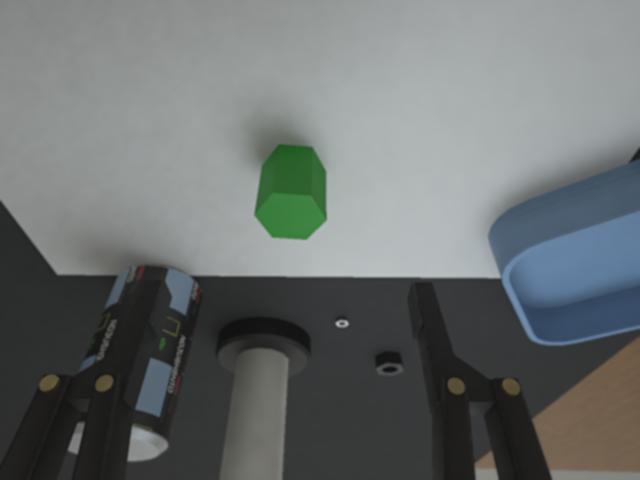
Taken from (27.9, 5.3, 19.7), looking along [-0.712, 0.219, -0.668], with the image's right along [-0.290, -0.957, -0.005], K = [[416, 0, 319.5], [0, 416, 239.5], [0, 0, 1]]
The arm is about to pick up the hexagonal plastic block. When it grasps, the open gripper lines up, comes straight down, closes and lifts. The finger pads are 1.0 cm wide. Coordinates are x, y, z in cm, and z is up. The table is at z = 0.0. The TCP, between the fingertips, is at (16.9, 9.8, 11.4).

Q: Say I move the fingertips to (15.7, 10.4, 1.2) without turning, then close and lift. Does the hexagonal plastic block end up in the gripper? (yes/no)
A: no

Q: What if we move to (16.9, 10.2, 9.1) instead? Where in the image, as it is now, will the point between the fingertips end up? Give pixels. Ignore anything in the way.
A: (282, 242)

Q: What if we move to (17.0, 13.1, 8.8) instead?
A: (215, 248)
